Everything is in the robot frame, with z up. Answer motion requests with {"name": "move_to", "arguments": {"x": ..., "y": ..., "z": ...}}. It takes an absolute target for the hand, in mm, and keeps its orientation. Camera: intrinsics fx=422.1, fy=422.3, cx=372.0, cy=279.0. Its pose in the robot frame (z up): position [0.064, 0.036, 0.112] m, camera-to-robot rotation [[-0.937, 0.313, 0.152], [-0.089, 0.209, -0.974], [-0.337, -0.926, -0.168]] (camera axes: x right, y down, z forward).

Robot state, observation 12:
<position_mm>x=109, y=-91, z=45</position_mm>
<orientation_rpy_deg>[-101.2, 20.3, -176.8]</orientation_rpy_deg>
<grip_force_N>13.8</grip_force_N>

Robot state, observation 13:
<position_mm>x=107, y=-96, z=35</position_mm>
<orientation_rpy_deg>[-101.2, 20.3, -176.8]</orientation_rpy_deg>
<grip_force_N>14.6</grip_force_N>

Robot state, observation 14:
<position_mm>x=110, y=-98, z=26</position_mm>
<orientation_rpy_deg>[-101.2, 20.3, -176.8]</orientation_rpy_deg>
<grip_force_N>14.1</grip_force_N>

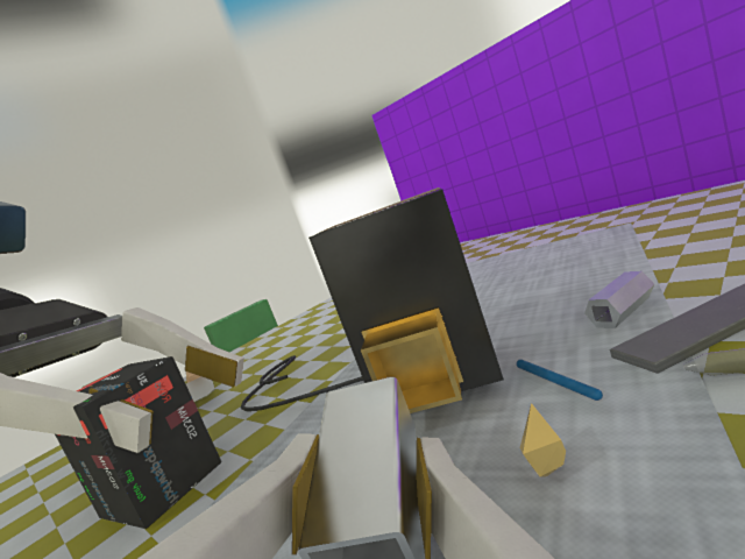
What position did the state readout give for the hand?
x=110, y=-98, z=26
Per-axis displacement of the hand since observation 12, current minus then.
x=1, y=-7, z=-19
